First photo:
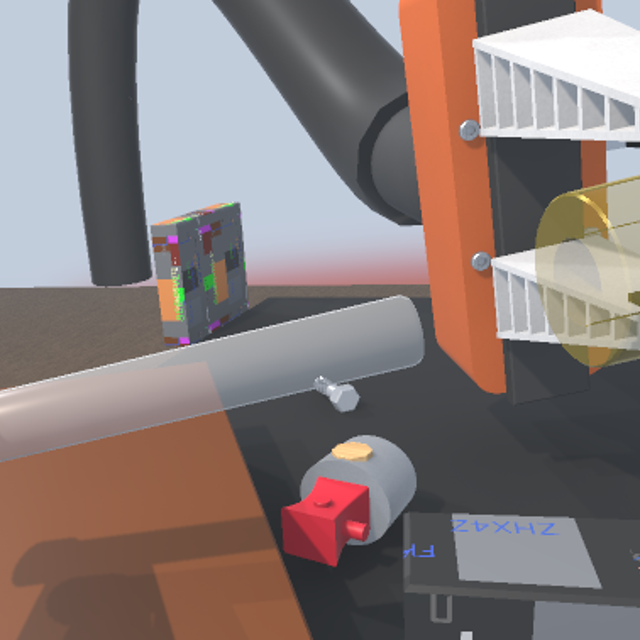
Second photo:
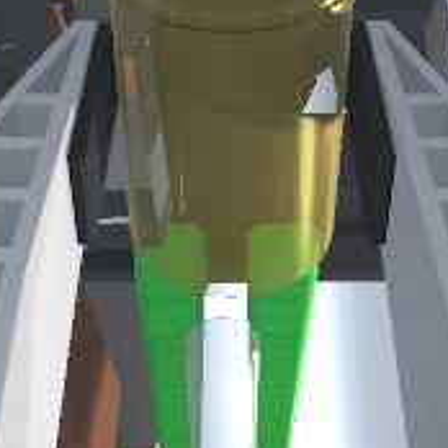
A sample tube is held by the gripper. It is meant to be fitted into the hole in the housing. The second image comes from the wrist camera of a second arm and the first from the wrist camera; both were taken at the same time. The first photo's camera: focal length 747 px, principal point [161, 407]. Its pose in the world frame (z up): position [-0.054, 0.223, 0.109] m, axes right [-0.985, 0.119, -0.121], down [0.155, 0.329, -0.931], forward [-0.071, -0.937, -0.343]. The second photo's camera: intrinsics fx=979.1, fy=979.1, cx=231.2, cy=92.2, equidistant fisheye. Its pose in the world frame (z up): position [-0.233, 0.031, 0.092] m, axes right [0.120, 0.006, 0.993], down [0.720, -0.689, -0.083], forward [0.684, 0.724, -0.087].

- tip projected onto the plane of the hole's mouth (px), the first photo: [575, 290]
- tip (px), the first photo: [412, 329]
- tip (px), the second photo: [222, 342]
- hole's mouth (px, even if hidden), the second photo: [231, 223]
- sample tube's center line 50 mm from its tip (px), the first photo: [110, 400]
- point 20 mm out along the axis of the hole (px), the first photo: [448, 312]
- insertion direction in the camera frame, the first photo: [0.97, -0.23, -0.07]

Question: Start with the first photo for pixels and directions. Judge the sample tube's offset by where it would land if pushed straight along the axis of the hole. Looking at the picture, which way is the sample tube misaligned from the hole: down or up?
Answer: Down

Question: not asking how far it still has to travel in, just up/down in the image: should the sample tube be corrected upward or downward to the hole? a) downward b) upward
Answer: b
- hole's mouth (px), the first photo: [576, 282]
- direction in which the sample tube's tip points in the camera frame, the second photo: [0.00, -0.80, -0.61]

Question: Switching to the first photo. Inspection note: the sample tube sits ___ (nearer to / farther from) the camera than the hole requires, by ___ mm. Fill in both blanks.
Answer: Farther from, 0.9 mm

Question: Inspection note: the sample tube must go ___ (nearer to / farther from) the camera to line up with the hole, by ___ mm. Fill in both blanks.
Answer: Nearer to, 0.9 mm
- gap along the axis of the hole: 25.8 mm
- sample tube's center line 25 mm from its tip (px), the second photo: [223, 429]
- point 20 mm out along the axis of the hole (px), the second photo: [231, 316]
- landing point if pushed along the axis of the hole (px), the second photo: [220, 225]

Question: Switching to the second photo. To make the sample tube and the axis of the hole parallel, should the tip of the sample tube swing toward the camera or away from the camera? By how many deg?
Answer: 0 degrees
